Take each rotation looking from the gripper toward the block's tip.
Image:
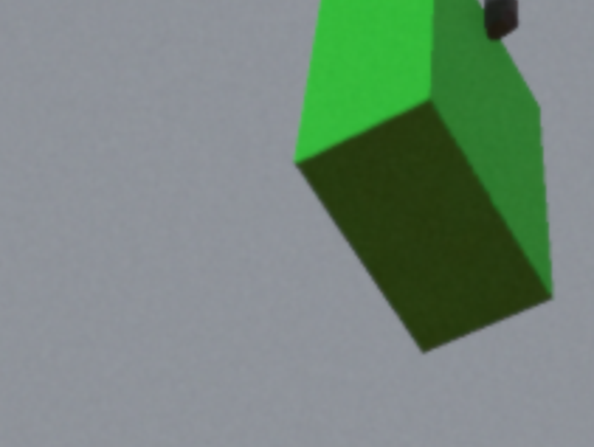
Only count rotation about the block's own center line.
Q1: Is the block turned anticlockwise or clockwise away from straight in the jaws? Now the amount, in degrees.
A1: anticlockwise, 2.2°
